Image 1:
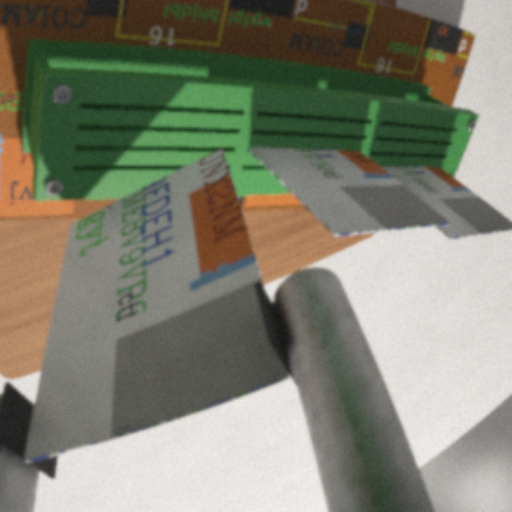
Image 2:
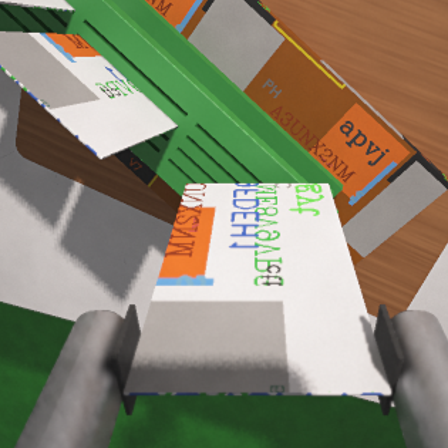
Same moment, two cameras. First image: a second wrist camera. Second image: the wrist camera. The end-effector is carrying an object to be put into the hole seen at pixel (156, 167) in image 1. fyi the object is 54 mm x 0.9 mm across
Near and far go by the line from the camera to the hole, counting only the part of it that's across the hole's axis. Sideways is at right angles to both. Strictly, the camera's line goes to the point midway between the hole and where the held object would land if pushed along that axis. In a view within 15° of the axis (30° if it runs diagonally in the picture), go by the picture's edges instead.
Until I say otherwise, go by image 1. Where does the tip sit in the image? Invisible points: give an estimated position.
x=144, y=188
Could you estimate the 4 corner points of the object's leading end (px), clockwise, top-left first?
x=74, y=221, x=217, y=149, x=219, y=151, x=76, y=223
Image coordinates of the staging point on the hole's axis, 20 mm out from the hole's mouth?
x=178, y=199
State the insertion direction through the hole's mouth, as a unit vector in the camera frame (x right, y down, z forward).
[-0.31, -0.51, 0.80]
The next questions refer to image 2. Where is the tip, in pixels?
x=257, y=184
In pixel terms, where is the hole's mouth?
x=246, y=170
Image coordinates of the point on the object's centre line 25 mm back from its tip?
x=257, y=221
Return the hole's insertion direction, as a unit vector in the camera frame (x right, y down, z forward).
[0.25, -0.31, 0.92]
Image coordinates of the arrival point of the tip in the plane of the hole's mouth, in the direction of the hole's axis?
x=262, y=177
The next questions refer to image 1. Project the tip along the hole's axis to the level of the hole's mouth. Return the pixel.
x=135, y=174
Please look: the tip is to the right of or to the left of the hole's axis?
left
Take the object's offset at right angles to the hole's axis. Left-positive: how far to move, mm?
-7 mm
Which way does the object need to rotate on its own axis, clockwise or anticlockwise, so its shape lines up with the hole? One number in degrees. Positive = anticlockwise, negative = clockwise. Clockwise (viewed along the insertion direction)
-39
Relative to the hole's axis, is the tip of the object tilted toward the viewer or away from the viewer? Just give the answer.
away
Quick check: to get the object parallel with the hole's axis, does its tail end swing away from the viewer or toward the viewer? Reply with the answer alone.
away
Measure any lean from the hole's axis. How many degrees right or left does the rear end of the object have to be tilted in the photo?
15° right.
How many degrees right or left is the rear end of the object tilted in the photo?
15° left.
